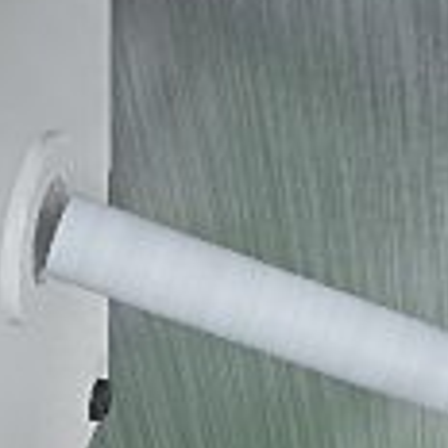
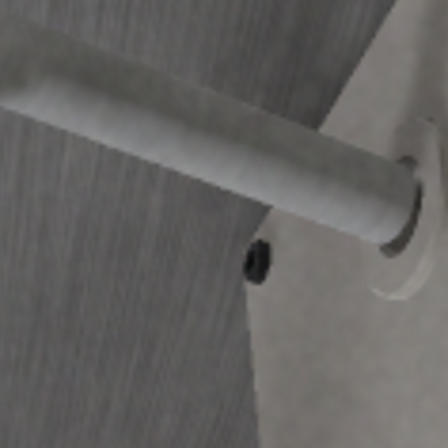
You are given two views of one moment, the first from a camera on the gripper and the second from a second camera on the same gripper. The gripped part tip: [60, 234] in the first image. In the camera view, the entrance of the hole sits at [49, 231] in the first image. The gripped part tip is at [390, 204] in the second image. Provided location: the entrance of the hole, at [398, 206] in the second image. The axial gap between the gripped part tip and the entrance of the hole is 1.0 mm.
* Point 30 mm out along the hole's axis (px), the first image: [369, 298]
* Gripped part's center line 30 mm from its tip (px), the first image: [365, 344]
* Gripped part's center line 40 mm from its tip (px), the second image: [36, 70]
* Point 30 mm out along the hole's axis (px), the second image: [114, 150]
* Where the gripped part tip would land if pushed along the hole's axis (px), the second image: [398, 206]
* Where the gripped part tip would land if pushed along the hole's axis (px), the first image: [50, 231]
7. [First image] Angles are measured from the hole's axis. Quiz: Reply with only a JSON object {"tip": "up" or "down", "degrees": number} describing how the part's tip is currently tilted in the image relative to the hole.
{"tip": "up", "degrees": 9}
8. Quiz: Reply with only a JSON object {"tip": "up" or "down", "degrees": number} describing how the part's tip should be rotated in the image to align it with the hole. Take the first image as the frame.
{"tip": "down", "degrees": 9}
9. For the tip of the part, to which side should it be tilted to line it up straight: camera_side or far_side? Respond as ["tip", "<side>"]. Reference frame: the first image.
["tip", "far_side"]
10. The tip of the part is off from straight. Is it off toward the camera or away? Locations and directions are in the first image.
toward
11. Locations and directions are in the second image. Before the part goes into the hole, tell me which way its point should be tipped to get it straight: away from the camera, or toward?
Toward
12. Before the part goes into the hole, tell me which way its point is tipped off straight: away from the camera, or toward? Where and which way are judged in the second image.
Away
